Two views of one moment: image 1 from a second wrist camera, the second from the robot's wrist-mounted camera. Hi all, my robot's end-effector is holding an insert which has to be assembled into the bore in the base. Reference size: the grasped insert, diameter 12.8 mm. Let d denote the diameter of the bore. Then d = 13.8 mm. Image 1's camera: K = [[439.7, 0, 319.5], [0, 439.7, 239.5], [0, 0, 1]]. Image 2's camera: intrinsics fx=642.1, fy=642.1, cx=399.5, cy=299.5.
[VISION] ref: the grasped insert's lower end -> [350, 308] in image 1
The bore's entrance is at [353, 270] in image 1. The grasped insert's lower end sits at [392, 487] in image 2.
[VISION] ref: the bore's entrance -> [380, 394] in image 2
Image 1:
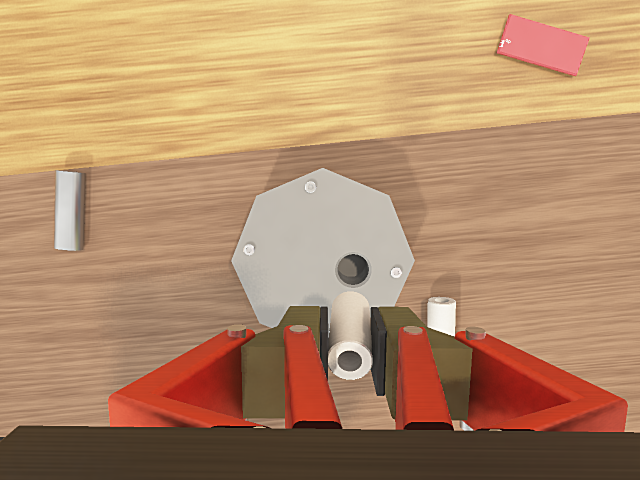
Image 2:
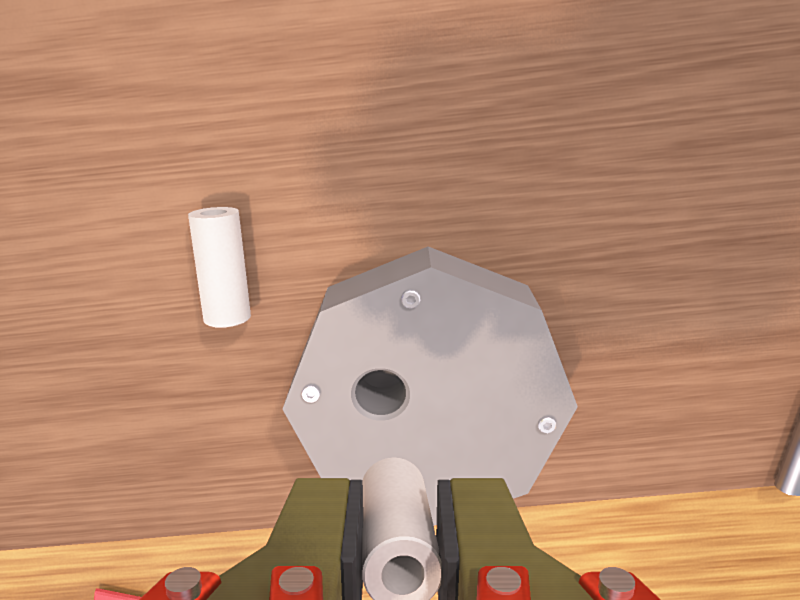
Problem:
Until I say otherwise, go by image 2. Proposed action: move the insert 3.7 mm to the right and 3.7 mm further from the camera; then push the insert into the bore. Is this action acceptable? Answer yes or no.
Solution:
No. That move goes the wrong way. Swing the insert's tail end 3.3° to the left and 11.1° further from the camera, pivoting on its tip. Shift the insert 3.7 mm to the left and 3.7 mm further from the camera. Then push it straight in.
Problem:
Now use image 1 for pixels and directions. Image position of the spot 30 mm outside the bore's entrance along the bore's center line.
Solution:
[358, 287]
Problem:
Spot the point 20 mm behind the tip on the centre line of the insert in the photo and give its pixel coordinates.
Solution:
[350, 340]
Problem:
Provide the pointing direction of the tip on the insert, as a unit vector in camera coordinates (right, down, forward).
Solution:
[0.07, -0.33, 0.94]
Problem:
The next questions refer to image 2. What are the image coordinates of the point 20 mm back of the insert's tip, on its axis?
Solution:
[399, 540]
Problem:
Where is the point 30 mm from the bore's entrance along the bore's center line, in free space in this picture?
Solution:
[376, 460]
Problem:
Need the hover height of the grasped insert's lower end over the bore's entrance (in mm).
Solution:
44.2
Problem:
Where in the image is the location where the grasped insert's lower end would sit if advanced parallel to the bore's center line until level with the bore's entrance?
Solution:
[394, 383]
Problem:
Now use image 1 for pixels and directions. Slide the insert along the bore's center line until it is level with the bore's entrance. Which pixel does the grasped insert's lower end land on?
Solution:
[344, 277]
